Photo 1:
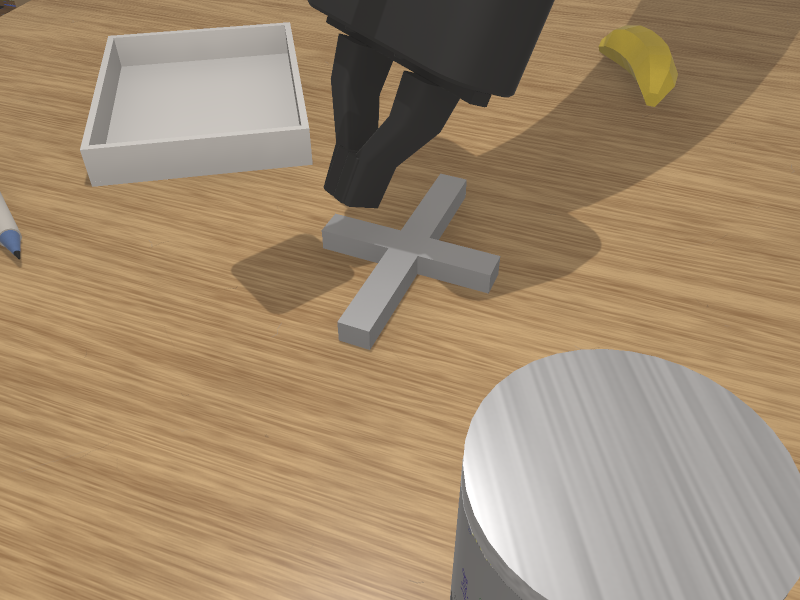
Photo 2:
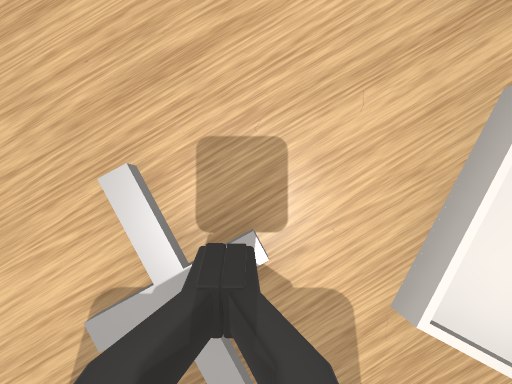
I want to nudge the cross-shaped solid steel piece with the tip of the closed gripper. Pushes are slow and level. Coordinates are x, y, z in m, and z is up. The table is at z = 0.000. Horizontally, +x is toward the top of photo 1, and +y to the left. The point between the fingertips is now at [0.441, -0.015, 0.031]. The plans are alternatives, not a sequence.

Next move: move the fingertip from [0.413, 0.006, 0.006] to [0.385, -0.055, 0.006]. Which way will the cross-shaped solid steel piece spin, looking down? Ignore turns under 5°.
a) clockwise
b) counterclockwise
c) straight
b

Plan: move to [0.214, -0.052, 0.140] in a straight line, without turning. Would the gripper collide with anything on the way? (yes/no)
yes

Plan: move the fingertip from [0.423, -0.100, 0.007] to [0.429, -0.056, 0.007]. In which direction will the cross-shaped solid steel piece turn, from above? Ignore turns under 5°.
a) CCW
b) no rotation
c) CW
c

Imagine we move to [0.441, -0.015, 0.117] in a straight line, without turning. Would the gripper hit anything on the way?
No.

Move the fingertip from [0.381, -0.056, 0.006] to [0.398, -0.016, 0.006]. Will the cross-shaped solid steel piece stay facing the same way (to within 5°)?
No

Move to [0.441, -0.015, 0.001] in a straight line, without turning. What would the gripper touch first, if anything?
The cross-shaped solid steel piece

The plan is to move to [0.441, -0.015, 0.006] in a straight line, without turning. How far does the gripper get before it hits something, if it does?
About 0.015 m
